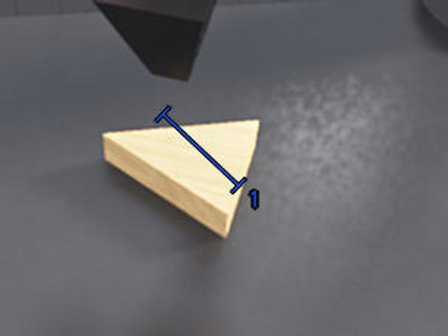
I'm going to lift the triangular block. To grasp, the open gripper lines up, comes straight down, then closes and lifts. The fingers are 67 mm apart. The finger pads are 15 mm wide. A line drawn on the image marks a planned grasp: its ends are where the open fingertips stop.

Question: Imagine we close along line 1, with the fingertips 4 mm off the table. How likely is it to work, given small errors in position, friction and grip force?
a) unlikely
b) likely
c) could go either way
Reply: a
